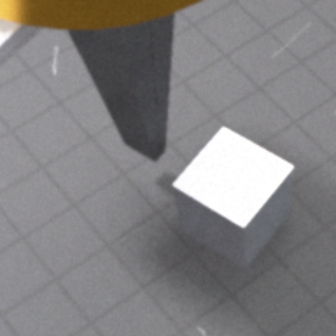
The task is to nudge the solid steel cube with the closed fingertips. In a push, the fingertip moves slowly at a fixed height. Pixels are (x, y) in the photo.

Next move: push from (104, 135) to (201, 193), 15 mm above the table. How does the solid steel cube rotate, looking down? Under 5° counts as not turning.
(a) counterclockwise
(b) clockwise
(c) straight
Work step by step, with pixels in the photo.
In the photo, it goes mostly right.
The center of mass is at (234, 198). Projected to the push's height, it's at (234, 192).
The push's line passes below the center of mass.
Pushing right, below the center of mass, turns it counterclockwise.
Answer: a
